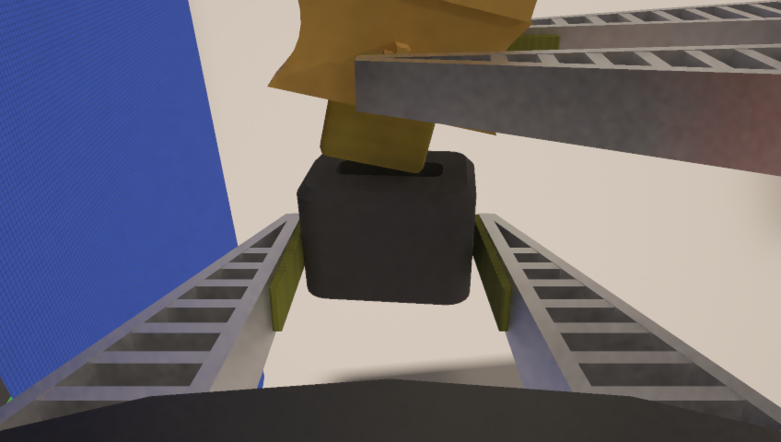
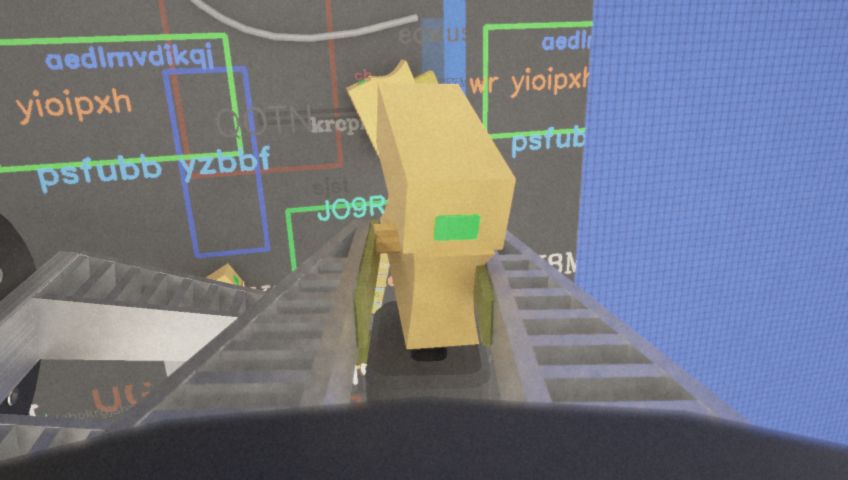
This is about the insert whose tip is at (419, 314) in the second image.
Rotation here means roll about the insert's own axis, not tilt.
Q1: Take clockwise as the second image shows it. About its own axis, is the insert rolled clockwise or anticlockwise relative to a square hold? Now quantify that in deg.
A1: anticlockwise, 9 deg
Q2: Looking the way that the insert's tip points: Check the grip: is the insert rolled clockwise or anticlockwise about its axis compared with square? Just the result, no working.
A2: anticlockwise
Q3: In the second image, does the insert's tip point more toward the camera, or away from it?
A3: away
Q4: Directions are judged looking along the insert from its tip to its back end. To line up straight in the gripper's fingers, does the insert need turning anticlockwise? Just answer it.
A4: yes
